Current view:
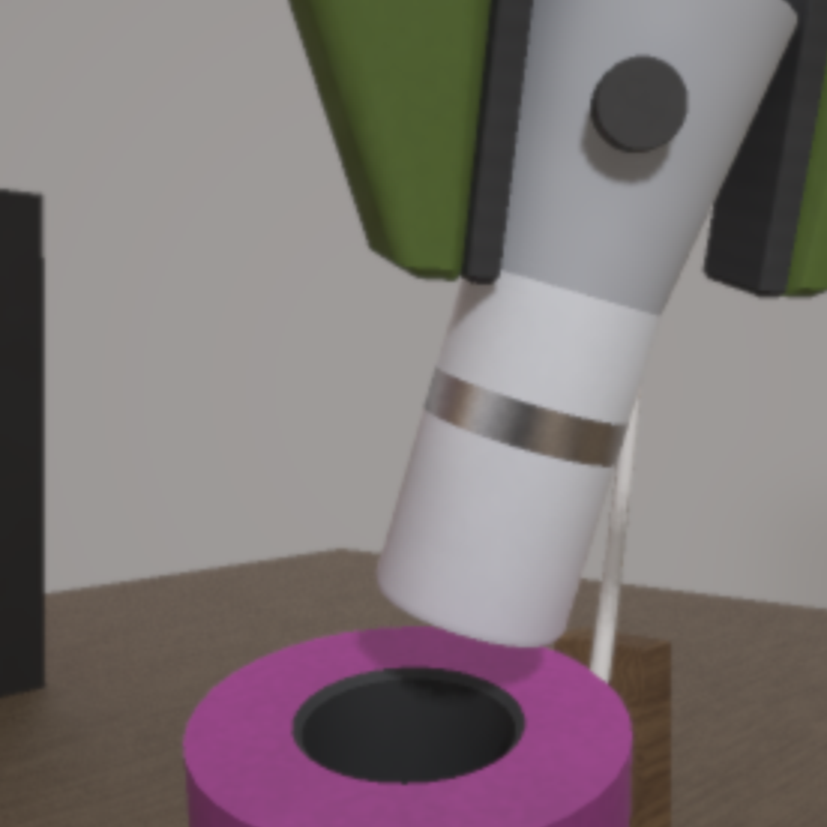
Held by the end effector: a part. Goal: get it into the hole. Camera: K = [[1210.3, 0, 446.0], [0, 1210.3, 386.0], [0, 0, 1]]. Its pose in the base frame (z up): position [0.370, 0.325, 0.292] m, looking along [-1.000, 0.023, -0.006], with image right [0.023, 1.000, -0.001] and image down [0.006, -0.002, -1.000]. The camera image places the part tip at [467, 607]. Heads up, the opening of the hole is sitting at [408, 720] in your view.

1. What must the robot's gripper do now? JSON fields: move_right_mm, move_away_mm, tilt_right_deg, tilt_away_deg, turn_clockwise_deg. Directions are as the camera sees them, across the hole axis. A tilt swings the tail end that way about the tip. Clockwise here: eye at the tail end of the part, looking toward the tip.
{"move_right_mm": -3.5, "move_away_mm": -3.7, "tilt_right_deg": -17, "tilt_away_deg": -7, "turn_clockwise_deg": 0}

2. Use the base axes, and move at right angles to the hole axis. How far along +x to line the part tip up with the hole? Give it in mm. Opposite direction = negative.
+3.5

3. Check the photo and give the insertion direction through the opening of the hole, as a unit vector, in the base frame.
[-0.22, 0.01, -0.97]

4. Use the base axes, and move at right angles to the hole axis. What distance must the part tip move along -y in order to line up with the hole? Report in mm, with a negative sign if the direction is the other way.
+3.6

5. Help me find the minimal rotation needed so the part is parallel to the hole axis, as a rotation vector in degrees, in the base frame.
[17, 6, -4]
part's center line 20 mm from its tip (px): [565, 283]
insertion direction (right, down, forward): [0.01, 0.97, 0.23]
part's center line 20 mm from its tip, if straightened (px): [465, 272]
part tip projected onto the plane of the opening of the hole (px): [468, 688]
